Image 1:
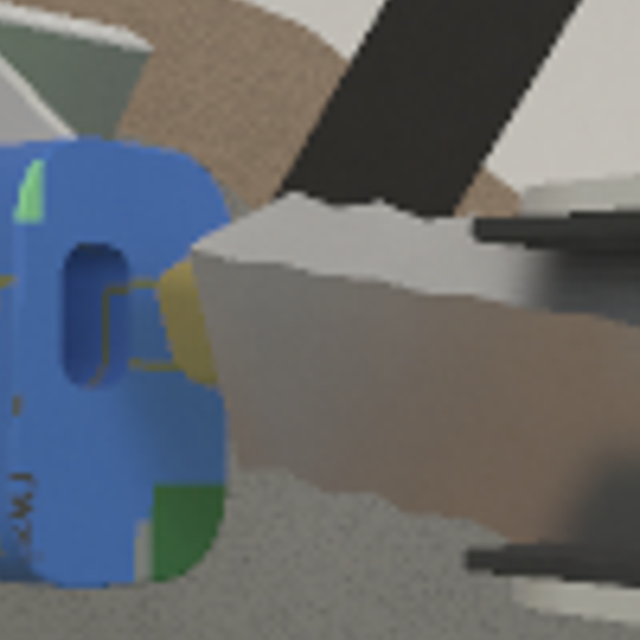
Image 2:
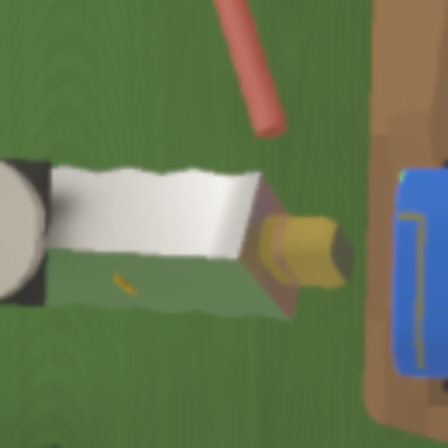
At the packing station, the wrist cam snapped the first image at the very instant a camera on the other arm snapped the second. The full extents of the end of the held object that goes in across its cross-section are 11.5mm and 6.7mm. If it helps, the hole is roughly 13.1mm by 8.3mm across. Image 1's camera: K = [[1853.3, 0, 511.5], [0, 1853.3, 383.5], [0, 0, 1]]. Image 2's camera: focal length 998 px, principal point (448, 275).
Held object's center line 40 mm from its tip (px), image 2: (82, 241)
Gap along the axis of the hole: 9.3 mm
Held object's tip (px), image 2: (343, 253)
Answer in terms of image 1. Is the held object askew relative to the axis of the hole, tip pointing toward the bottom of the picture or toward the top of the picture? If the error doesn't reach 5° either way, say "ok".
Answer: Up
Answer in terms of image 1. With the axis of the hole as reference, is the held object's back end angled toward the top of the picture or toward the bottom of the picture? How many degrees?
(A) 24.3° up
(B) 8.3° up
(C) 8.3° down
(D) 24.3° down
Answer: C
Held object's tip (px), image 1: (187, 314)
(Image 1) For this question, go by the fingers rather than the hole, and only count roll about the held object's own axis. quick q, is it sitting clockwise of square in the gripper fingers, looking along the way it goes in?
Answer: no
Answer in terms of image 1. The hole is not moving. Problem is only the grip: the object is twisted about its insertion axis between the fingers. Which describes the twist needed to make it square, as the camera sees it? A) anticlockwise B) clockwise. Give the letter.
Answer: B
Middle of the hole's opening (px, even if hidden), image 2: (411, 240)
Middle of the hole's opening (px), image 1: (96, 316)
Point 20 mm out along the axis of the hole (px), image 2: (266, 236)
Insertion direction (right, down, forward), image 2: [0.99, 0.03, -0.10]
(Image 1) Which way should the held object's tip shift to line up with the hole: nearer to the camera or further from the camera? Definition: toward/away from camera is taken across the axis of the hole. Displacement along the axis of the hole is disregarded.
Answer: Nearer
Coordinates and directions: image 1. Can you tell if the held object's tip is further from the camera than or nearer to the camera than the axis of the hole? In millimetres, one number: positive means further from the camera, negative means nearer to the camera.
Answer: 2.1
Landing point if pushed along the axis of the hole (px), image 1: (114, 315)
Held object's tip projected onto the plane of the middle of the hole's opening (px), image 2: (411, 255)
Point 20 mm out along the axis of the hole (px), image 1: (262, 314)
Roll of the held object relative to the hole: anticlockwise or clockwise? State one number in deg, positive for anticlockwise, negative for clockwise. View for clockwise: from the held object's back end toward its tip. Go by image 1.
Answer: 26.4
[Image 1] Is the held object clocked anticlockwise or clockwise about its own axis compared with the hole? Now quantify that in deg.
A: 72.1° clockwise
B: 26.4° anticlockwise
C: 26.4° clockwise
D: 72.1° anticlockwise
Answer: B
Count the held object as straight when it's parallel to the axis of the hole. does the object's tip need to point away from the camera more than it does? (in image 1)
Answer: no
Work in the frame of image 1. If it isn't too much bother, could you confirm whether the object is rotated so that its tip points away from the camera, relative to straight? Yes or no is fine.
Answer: Yes
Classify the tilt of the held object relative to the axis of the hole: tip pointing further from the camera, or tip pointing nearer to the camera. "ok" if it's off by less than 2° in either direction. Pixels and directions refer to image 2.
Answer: Nearer
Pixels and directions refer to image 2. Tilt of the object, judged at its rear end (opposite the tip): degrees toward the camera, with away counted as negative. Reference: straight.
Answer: -8.4°
